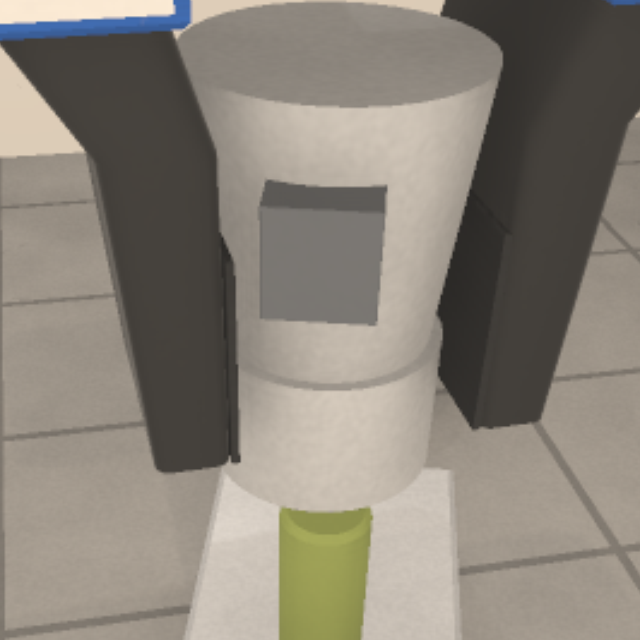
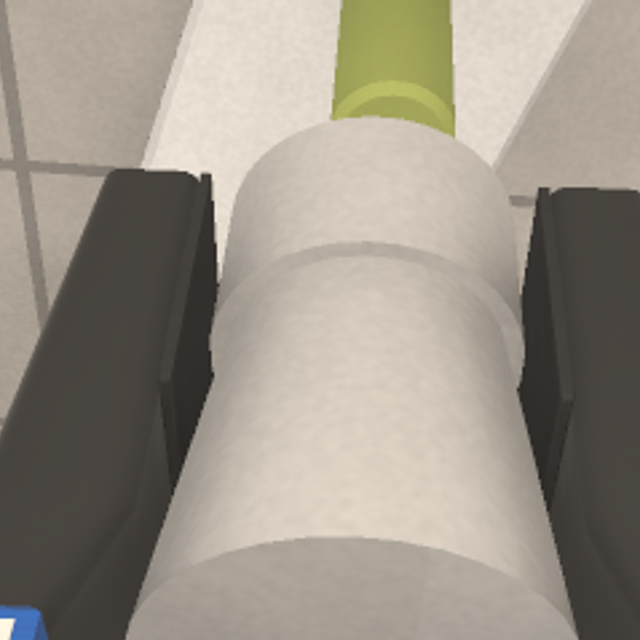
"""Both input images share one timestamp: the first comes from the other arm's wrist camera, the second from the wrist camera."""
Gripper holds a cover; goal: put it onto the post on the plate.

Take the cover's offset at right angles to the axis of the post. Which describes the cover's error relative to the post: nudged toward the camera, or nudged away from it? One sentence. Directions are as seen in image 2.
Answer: It's nudged away from the camera.

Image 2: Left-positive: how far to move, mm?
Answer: -1.3 mm
